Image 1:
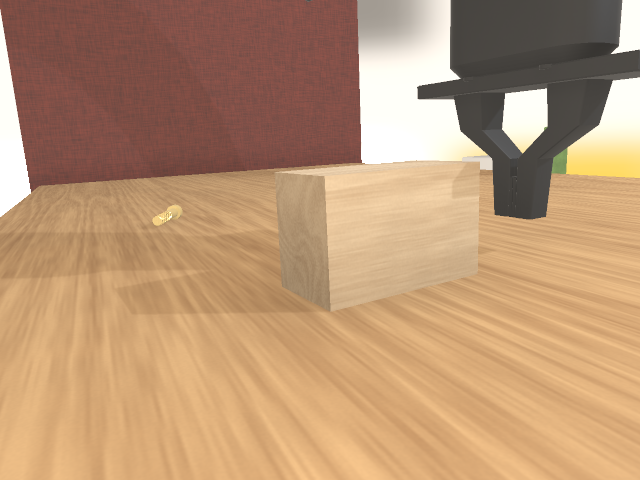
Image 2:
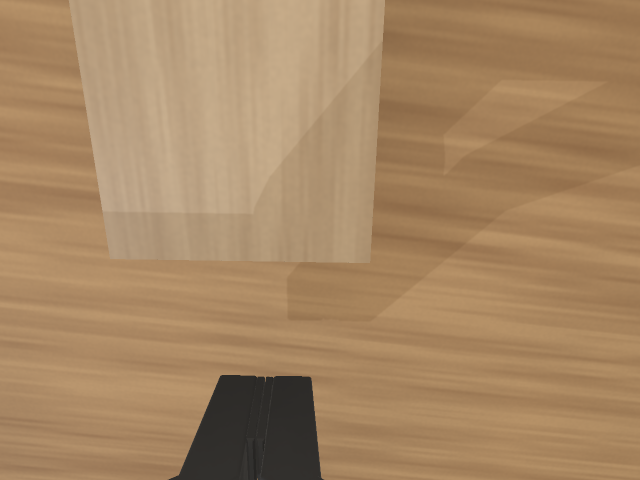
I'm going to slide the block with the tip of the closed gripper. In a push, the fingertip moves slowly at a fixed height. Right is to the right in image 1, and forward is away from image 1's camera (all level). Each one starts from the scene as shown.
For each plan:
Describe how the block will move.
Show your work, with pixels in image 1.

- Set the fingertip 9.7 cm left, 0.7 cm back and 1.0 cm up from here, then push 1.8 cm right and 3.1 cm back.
Center of mass: (379, 224)
Path: (278, 205) to (327, 215)
Looking along the push, its line passes 1.6 cm right of the center of mass.
Pushing on the right turns it counterclockwise.
Answer: It slides, and turns counterclockwise by about 25° (seen from above).

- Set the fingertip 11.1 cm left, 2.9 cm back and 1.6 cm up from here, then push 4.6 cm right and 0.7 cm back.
Center of mass: (379, 224)
Path: (230, 197) to (364, 193)
The line of the push goes through the center of mass.
The fingertip meets that side 51° from head-on, so it slides along it, and the force ends up right of the center of mass.
That turns it counterclockwise.
Answer: It slides, and turns counterclockwise by about 25° (seen from above).

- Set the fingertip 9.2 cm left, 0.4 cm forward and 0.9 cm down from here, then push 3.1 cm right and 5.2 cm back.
Center of mass: (379, 224)
Path: (293, 246) to (384, 278)
Looking along the push, its line passes 0.6 cm right of the center of mass.
Pushing on the right turns it counterclockwise.
Answer: It slides, and turns counterclockwise by about 40° (seen from above).
